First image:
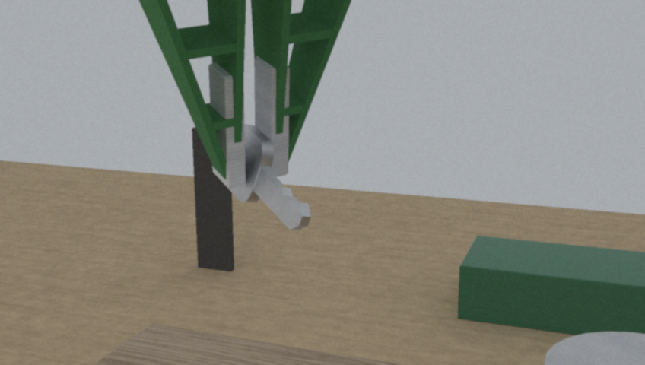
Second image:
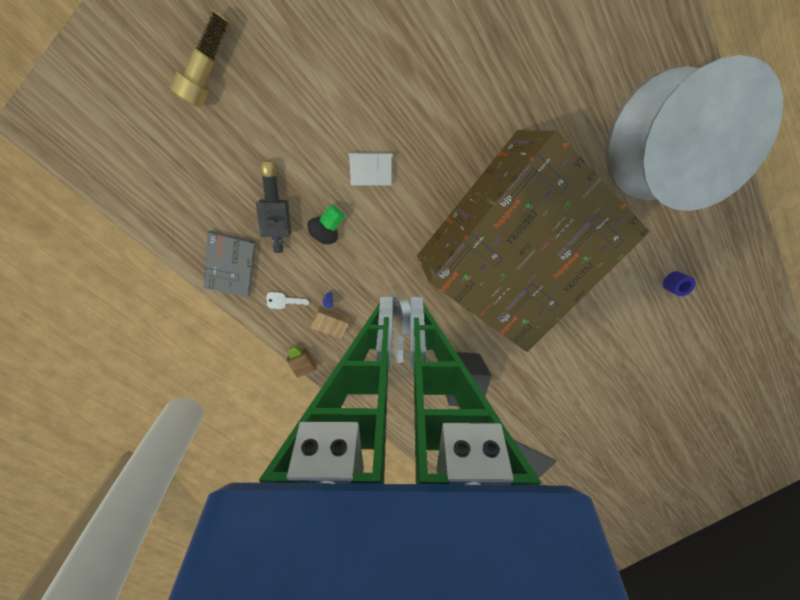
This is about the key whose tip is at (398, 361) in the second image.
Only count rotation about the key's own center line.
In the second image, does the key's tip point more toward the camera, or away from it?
Away
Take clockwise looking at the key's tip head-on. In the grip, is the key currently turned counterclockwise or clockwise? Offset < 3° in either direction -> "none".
Clockwise
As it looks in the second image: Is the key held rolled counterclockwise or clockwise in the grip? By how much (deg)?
18.6° counterclockwise
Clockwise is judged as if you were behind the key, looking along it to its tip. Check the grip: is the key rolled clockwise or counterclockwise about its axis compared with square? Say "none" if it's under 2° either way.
Counterclockwise
